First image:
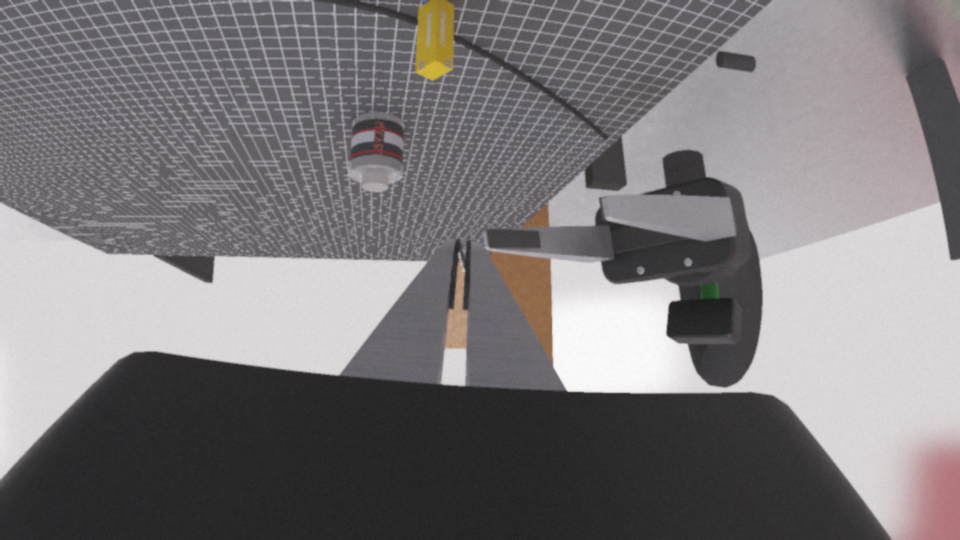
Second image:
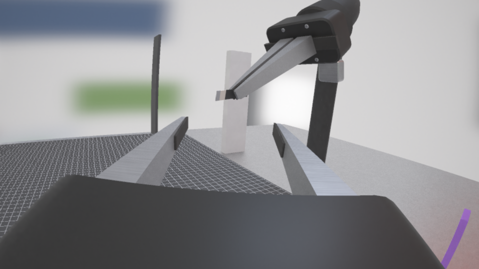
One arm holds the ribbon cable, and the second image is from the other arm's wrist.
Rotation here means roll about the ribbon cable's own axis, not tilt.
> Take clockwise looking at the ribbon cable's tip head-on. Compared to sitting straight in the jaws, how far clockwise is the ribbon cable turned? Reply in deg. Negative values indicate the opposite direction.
+18
